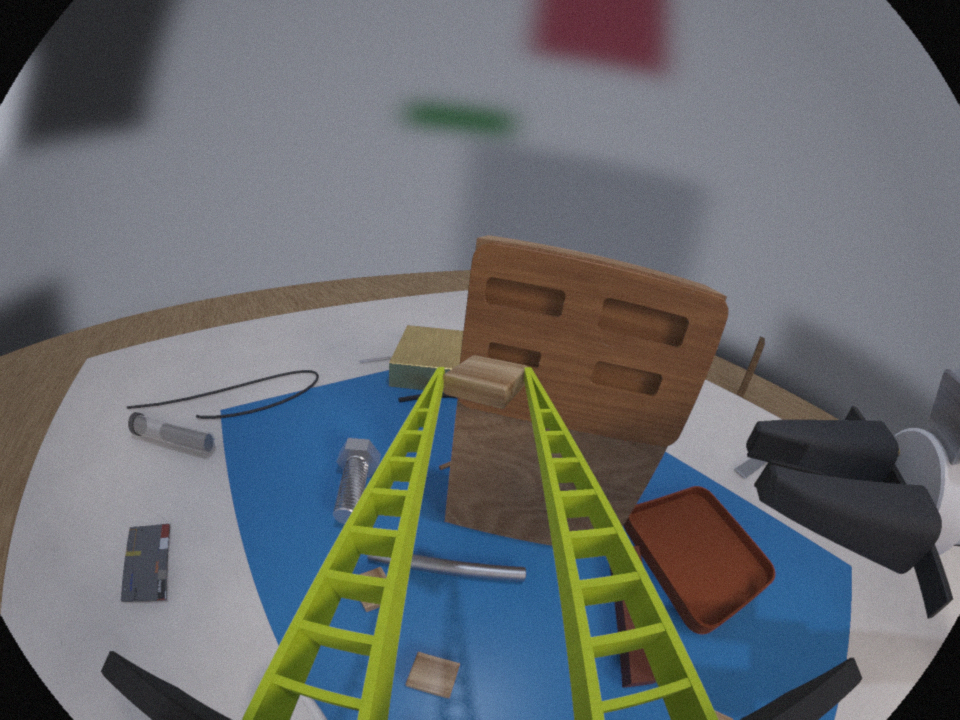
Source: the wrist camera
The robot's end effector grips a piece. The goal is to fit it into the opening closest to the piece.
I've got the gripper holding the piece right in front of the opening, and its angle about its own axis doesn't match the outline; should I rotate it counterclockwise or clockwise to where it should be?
Rotate it 7° clockwise.
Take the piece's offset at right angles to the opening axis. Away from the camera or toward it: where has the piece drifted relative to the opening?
Toward it
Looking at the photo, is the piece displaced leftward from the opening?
Yes
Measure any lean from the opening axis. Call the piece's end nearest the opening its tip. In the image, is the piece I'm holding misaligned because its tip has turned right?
Yes
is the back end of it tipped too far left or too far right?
left
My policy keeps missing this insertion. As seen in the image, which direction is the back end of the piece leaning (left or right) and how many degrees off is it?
Left, 15 degrees
